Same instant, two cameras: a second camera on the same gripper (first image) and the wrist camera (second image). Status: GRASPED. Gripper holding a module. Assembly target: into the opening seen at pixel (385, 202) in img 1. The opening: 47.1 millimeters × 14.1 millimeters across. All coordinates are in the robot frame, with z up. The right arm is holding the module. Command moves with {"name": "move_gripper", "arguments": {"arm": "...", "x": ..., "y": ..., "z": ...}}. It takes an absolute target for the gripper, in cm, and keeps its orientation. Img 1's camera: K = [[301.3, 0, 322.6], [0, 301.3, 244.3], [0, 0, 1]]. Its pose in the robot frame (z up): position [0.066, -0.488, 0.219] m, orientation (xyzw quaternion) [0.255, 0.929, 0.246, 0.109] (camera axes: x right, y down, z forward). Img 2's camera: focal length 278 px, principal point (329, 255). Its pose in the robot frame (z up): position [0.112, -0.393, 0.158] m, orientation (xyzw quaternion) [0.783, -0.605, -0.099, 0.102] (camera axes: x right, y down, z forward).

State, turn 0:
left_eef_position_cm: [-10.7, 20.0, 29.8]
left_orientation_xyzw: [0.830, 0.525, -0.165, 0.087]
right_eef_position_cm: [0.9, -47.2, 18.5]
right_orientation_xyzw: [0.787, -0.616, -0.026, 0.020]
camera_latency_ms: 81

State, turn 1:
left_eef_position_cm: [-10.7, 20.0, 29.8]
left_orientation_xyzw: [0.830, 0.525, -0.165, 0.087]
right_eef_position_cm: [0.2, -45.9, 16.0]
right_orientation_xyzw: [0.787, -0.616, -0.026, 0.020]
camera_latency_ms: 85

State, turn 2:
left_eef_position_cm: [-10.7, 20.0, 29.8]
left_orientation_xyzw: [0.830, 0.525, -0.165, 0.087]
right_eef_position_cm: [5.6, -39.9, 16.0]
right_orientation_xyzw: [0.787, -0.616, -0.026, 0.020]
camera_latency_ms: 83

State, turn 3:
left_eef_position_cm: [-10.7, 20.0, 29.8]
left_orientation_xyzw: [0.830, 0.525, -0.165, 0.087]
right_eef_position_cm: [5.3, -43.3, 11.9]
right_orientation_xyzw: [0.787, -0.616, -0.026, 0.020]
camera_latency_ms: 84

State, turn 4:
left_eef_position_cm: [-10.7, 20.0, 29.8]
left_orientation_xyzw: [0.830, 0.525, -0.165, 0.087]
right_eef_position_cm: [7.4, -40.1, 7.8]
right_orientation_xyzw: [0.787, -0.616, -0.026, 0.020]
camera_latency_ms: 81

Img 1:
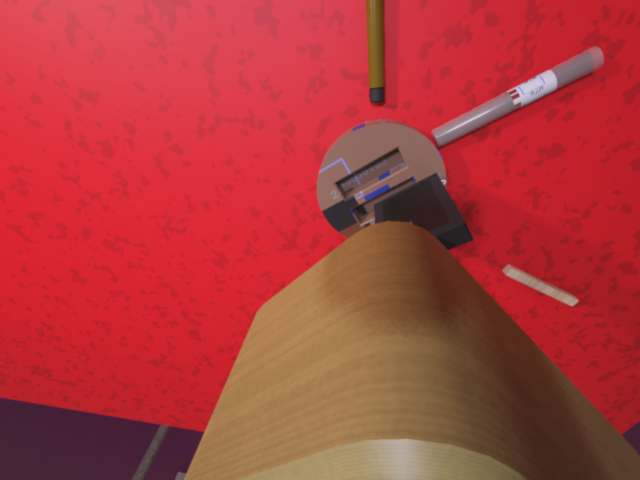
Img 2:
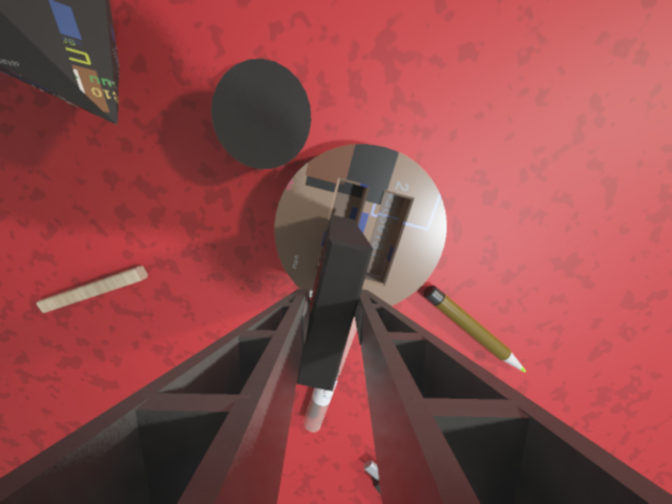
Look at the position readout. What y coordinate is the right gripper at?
-40.1

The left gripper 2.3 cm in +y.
{"name": "move_gripper", "arguments": {"arm": "left", "x": -10.7, "y": 22.3, "z": 29.8}}

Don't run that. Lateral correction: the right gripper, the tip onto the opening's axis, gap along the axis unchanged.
{"name": "move_gripper", "arguments": {"arm": "right", "x": 9.0, "y": -40.2, "z": 7.8}}
